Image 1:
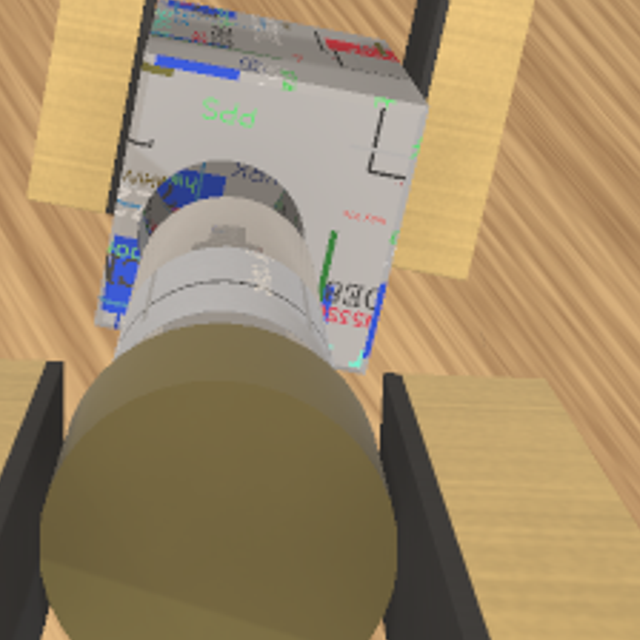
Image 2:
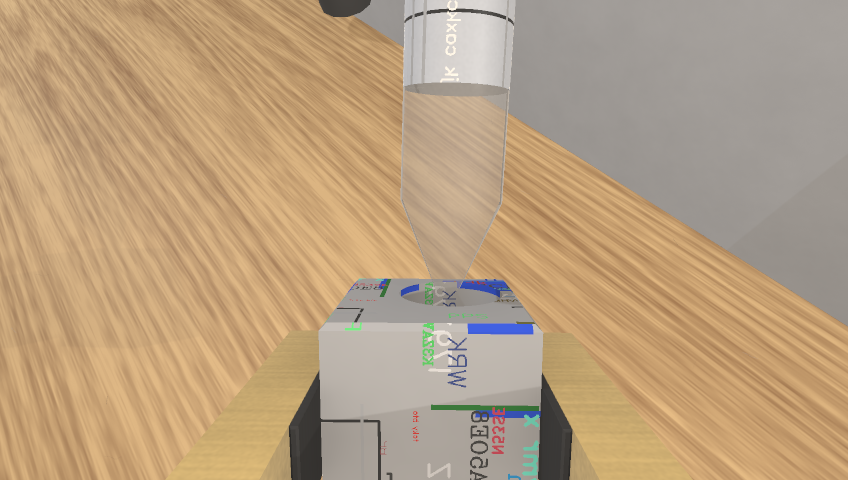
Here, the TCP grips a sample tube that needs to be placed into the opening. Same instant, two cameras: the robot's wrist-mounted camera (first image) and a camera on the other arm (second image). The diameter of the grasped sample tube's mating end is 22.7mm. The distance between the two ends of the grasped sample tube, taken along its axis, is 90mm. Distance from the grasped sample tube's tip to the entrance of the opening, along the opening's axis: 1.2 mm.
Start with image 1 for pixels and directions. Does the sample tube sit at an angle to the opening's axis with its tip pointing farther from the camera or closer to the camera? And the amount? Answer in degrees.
4 degrees farther
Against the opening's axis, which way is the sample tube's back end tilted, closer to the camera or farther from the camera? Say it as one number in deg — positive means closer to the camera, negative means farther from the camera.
4
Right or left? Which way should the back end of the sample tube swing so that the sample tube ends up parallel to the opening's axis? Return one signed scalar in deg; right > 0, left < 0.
1
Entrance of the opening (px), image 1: (220, 240)
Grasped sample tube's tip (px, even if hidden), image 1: (227, 240)
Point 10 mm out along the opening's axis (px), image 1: (220, 264)
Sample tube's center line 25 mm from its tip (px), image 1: (225, 293)
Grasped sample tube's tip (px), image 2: (447, 288)
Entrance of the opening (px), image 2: (450, 292)
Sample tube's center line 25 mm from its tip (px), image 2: (451, 180)
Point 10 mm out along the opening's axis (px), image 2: (451, 250)
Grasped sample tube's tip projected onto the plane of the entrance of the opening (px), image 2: (447, 293)
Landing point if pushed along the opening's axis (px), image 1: (227, 238)
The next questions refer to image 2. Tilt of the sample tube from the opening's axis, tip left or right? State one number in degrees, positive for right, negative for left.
-2
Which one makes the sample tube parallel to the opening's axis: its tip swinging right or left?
Right
